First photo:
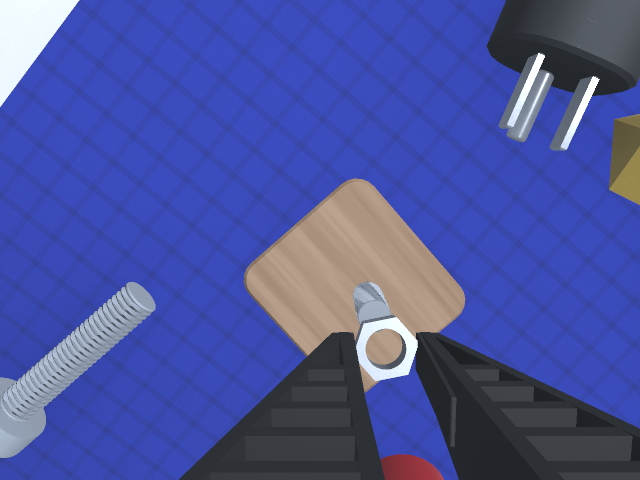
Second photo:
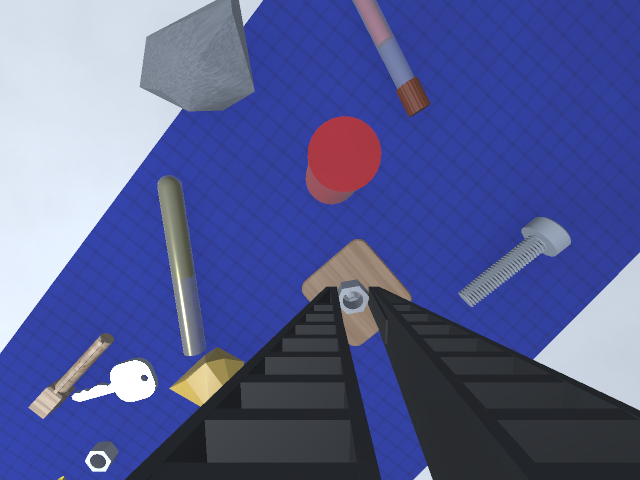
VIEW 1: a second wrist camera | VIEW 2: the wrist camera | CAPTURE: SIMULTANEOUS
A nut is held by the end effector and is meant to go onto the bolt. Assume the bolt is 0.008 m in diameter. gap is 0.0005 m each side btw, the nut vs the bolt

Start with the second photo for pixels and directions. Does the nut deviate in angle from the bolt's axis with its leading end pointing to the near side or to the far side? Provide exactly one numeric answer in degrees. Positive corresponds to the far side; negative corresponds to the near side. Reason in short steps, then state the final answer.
Leading end at [351, 292]
10 mm back along its center line: [353, 304]
If it were straight, that would be at [353, 299]
The difference has a component of 4.2 px to the far side
At about 2.26 px/mm, that's 4.2 / 2.26 = 1.9 mm
Its rear end leans asin(1.9 / 10) = 11° that way, so its leading end points to the near side
Final answer: -11
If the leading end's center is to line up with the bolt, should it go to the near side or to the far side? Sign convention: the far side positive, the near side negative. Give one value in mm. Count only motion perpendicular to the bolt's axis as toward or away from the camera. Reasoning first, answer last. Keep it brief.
The second photo: leading end at [351, 292], bolt at [355, 304]
The first photo: leading end at [382, 344], bolt at [374, 316]
Let g be the gap along the axis, d the offset away from the second photo's camera, and s the offset to the right in the second photo
s ≈ 0.2 mm
In the second photo it looks -5.7 mm out along the axis: 0.35 g + 0.94 d = -5.7
In the first photo it looks 6.8 mm out along the axis: 0.29 g - 0.96 d + 0.02 s = 6.8
Solving: g = 1.5 mm, d = -6.6 mm
Final answer: 6.6
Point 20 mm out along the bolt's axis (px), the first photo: [383, 345]
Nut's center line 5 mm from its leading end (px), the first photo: [385, 348]
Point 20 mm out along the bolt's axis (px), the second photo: [360, 322]
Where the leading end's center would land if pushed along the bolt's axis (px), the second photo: [351, 291]
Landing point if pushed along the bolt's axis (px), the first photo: [382, 342]
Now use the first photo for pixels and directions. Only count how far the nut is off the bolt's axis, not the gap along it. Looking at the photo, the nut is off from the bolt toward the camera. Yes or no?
No
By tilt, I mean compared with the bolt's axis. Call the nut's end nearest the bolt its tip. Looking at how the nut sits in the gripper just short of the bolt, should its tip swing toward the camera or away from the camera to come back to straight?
Its tip should swing 11° toward the camera.
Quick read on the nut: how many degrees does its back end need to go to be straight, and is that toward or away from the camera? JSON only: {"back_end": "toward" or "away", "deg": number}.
{"back_end": "away", "deg": 11}
